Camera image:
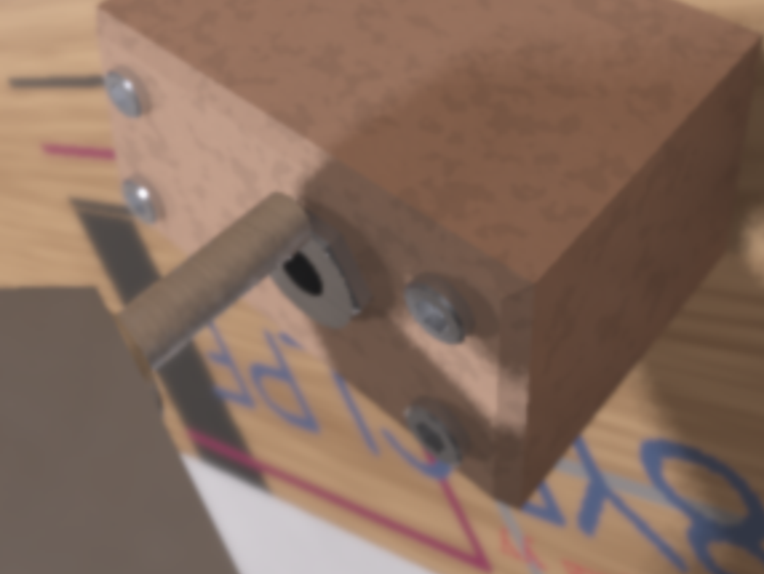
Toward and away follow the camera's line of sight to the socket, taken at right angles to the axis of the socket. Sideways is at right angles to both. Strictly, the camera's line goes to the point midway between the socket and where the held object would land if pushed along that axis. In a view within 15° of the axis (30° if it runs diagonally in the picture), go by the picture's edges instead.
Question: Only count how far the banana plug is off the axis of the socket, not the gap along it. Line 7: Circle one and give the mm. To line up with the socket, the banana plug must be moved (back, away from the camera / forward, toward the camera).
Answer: Back, away from the camera, 9.4 mm

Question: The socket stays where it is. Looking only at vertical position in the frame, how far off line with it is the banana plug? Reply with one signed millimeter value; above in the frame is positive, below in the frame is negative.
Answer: +3.1 mm

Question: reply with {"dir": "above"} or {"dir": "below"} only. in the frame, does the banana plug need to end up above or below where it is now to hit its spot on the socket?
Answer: {"dir": "below"}

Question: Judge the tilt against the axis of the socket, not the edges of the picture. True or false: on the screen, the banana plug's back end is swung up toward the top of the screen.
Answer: True

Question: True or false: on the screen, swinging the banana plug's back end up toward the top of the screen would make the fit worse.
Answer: True

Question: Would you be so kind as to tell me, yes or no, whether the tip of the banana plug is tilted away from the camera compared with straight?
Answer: Yes

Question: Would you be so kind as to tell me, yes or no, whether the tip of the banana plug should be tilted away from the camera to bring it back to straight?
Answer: No

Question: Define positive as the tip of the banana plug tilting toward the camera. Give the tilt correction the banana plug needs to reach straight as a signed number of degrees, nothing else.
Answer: 6
